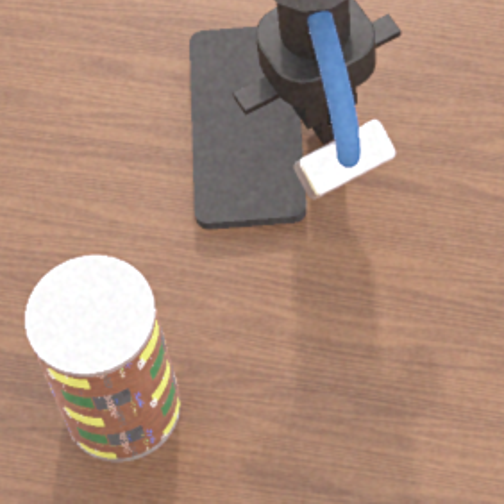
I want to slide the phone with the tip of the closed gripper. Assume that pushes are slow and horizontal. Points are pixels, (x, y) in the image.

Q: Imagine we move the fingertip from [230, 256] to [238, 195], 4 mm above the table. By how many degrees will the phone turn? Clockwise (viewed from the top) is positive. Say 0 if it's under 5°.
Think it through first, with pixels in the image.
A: In the image, it goes mostly up.
The center of mass is at [246, 123].
The push's line passes through the center of mass.
Pushing up, through the center of mass, slides it with almost no turn.
Answer: 0
